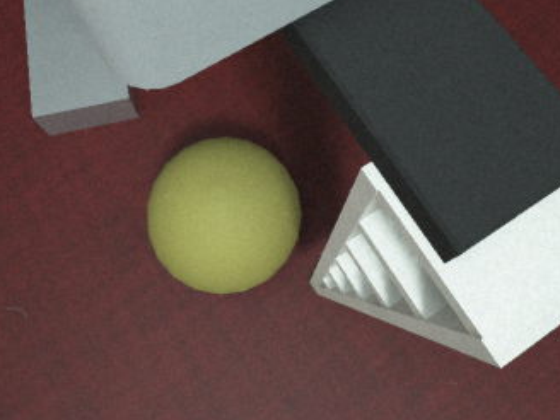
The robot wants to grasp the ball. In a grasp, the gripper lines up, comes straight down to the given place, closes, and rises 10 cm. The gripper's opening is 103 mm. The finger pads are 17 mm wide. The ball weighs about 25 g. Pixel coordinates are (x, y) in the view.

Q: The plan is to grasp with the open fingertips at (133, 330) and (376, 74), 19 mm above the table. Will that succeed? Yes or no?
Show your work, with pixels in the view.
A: Way in: clear.
The fingers overlap it by 24 mm from their tips.
Width at the pads: 42 mm
Once gripped, the pads press on it head-on.
Weight: about 25 g
Center of mass: (224, 214), 4 mm horizontally from the middle of where it's gripped
The pads can hold that.
Answer: Yes
